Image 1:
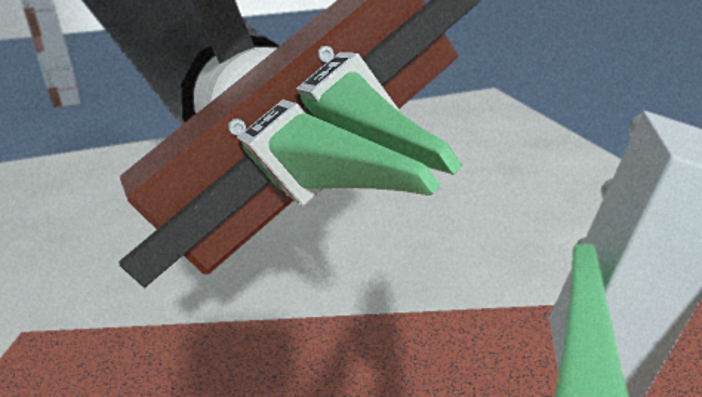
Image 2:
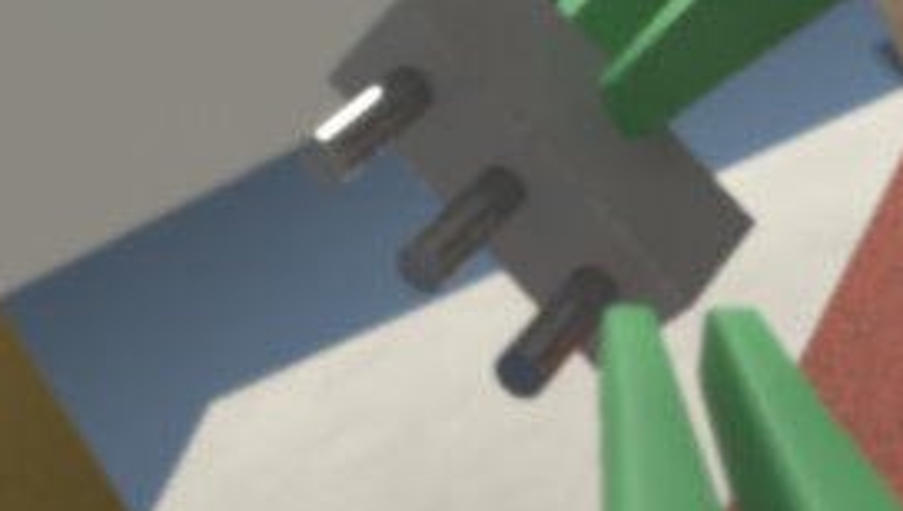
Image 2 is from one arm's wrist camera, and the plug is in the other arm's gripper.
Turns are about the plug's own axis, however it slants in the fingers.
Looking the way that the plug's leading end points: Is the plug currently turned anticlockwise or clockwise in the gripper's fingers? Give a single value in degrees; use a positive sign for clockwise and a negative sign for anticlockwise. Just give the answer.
19
